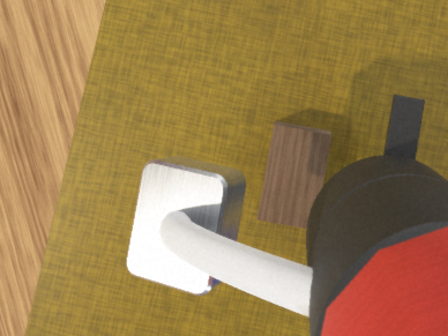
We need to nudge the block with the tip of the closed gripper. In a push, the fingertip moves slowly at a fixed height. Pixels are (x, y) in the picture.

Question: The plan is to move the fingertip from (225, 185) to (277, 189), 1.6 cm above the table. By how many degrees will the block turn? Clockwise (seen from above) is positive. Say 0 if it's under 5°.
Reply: -9
